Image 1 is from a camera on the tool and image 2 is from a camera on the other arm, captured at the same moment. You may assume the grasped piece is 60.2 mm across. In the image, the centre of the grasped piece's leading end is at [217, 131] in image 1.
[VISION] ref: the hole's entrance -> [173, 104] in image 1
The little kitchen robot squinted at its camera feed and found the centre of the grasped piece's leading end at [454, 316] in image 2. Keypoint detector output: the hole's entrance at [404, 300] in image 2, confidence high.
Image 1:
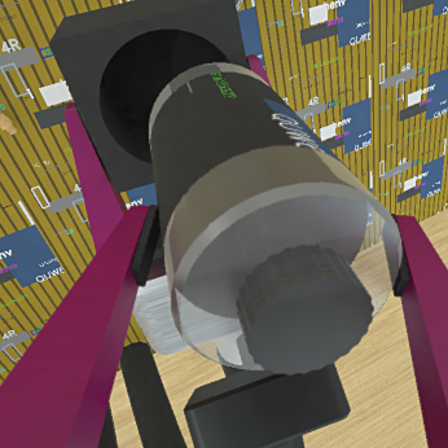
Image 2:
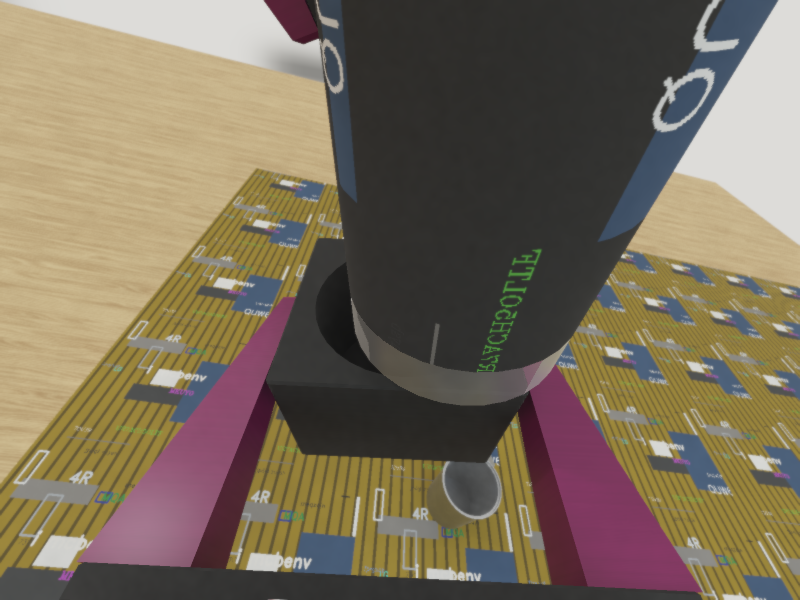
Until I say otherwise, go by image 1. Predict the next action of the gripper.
Shift the grasped piece 13.3 mm to the left and 15.7 mm toward the viewer. Then slide it straight in.
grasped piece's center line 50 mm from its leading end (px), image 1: [242, 183]
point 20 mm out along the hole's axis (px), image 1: [179, 120]
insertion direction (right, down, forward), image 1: [-0.28, -0.54, 0.79]
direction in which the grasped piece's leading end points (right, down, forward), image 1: [-0.27, -0.54, 0.80]
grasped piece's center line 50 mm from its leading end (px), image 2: [488, 144]
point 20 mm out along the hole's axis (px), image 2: [407, 254]
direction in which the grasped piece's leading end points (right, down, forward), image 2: [-0.02, 0.71, 0.71]
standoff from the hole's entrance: 8.5 mm
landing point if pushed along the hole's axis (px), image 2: [450, 333]
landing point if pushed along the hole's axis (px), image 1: [214, 124]
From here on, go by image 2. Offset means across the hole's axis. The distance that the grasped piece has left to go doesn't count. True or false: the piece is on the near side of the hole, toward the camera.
True
